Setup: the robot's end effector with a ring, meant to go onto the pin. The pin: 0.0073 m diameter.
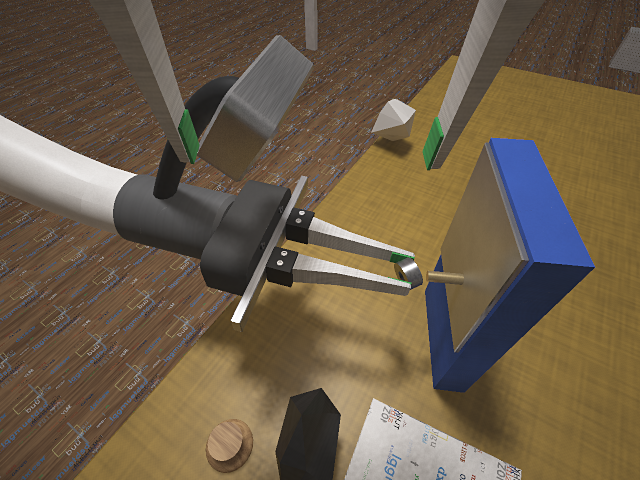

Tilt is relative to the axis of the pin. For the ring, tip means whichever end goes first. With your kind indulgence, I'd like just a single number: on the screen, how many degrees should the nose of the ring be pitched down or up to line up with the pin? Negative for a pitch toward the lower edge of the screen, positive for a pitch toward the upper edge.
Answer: -29°

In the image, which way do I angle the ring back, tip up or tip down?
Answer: Tip down

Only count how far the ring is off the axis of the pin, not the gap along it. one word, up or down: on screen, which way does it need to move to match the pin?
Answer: down

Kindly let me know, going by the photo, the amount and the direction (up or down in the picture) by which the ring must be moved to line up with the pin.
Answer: Down, 2.6 mm

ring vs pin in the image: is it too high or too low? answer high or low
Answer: high

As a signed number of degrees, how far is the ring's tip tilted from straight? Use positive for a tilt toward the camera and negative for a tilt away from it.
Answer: -10°

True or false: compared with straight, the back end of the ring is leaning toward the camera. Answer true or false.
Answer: true

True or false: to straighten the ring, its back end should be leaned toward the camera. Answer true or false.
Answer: false
